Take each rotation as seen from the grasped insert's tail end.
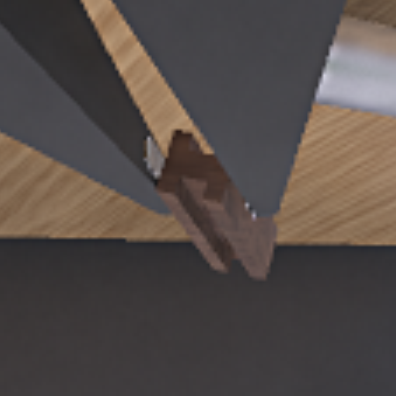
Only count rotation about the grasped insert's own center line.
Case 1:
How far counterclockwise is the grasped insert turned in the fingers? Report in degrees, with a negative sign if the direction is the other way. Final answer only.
-11
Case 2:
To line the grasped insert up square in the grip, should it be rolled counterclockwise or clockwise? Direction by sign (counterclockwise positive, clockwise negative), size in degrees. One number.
11
